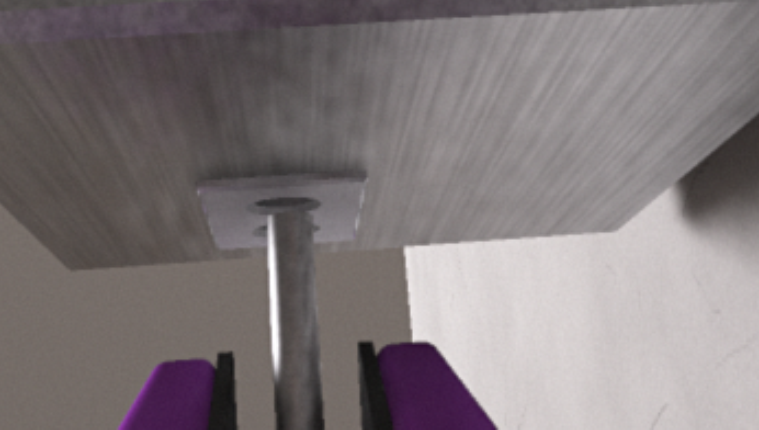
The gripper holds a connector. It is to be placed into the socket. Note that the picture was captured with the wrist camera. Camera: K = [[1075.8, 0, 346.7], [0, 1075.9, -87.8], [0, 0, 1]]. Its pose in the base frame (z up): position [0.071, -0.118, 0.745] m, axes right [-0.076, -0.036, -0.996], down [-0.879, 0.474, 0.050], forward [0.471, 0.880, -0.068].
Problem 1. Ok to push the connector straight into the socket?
Yes. It's lined up and straight, so slide it straight in.
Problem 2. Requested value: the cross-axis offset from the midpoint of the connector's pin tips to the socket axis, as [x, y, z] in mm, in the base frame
[0.0, 0.0, 0.6]
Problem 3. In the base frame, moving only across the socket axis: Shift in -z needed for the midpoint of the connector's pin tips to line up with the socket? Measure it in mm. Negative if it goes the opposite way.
-0.6
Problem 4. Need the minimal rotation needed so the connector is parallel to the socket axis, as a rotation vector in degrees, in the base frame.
[0, 0, 0]
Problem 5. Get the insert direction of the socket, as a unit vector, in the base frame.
[1.00, 0.00, 0.00]
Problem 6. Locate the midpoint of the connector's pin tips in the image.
(290, 228)
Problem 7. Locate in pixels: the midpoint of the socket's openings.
(284, 219)
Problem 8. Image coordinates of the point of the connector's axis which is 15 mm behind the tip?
(297, 374)
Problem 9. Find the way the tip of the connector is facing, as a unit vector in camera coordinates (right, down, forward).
[-0.07, -0.88, 0.47]
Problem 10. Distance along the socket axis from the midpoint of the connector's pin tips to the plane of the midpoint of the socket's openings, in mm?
1.1 mm
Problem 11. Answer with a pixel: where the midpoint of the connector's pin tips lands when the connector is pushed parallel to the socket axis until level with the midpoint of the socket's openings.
(289, 218)
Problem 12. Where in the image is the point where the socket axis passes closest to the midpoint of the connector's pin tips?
(285, 229)
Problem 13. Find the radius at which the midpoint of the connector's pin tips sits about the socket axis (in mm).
0.6 mm
